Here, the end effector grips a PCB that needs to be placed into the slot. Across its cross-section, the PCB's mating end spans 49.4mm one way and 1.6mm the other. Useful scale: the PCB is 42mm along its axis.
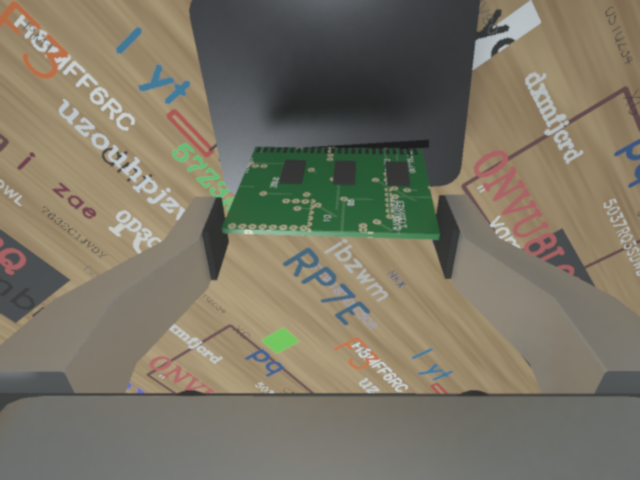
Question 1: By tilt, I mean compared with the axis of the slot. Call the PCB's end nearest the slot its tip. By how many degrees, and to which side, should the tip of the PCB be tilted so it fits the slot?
4.0° to the left
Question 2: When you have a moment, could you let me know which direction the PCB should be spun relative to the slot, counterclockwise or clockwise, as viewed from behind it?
Counterclockwise
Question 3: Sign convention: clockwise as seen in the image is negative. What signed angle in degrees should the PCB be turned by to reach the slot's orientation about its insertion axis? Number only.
3.1
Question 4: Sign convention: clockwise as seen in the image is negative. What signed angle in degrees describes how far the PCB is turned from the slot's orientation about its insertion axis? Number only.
-3.1
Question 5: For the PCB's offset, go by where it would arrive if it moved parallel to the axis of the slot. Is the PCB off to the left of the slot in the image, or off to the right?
It's off to the left.
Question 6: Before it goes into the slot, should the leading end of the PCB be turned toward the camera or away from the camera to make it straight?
away
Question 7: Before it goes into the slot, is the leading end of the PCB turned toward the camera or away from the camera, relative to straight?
toward
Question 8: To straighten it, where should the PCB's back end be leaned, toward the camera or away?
It should be leaned toward the camera.
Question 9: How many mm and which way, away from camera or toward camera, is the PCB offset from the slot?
4 mm toward the camera.
